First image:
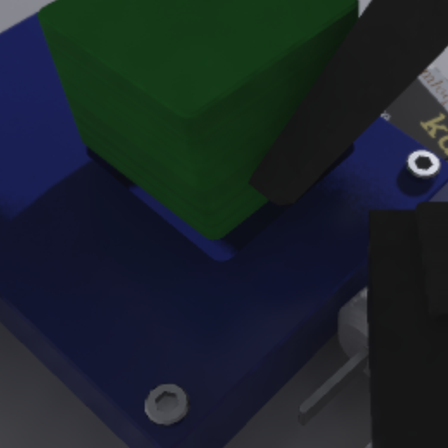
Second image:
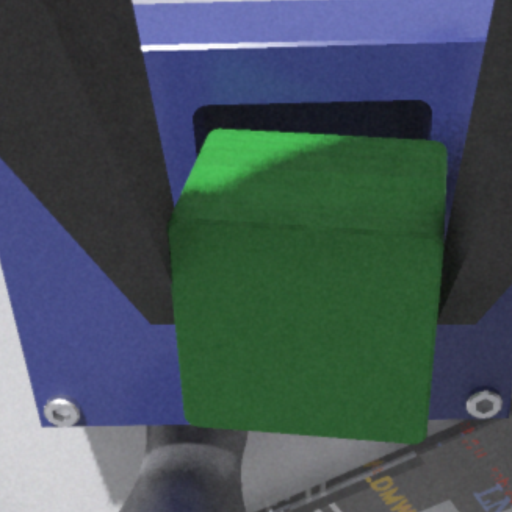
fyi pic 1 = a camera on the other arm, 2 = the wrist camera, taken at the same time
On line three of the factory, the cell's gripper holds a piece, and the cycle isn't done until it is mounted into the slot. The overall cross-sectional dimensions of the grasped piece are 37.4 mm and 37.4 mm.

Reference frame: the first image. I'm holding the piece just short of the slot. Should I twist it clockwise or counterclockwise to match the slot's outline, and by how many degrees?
Counterclockwise, 2 degrees.

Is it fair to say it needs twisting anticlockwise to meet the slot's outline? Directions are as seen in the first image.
Yes

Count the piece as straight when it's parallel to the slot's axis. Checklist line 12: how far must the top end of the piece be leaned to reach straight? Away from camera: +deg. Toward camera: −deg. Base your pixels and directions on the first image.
-5°

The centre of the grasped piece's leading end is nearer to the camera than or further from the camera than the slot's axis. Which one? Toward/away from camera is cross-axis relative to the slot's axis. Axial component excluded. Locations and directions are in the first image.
nearer

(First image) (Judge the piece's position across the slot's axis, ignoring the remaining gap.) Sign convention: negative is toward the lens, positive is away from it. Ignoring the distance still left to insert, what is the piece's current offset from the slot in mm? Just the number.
-2.4

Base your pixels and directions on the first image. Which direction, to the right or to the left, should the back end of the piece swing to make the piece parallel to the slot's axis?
right

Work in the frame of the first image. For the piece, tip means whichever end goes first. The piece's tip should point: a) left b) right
a
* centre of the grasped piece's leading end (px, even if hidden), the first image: (220, 134)
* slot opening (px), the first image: (222, 147)
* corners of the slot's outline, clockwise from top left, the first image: (79, 148), (223, 50), (359, 146), (221, 266)
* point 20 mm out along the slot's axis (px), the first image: (218, 74)
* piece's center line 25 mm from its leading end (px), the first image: (201, 23)
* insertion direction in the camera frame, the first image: [-0.09, 0.57, 0.82]
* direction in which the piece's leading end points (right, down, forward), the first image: [0.00, 0.63, 0.77]
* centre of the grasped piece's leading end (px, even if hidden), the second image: (325, 237)
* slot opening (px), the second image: (315, 208)
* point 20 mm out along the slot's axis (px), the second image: (315, 273)
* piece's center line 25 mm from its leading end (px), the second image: (306, 326)
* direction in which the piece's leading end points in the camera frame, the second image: [0.12, -0.60, 0.79]
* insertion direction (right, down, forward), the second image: [0.00, -0.61, 0.79]
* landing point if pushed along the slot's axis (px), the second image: (324, 217)
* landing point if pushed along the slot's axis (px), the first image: (222, 157)

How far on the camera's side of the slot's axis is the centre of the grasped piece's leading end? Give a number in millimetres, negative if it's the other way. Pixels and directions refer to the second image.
-1.7

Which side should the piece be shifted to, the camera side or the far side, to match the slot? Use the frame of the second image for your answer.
The camera side, 1.7 mm.
